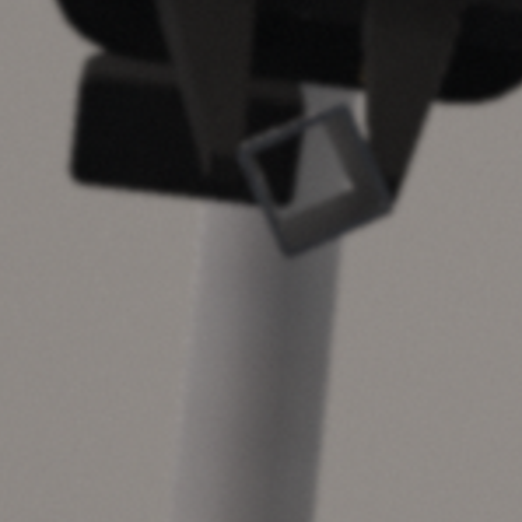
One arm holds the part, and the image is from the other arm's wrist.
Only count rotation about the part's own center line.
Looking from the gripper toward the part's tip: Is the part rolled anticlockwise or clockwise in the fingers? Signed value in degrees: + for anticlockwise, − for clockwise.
-32

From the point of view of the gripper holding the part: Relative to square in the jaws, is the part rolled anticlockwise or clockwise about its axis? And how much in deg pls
clockwise, 32 degrees

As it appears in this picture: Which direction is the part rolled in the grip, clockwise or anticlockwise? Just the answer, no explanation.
anticlockwise
